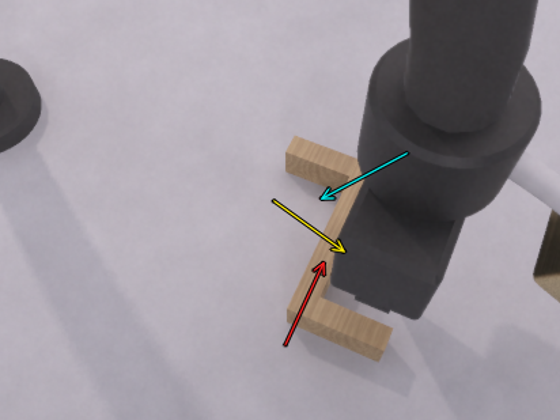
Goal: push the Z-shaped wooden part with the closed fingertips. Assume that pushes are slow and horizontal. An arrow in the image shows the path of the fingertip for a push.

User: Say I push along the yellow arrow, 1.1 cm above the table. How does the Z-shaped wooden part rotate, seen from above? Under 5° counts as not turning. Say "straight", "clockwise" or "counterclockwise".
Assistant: straight
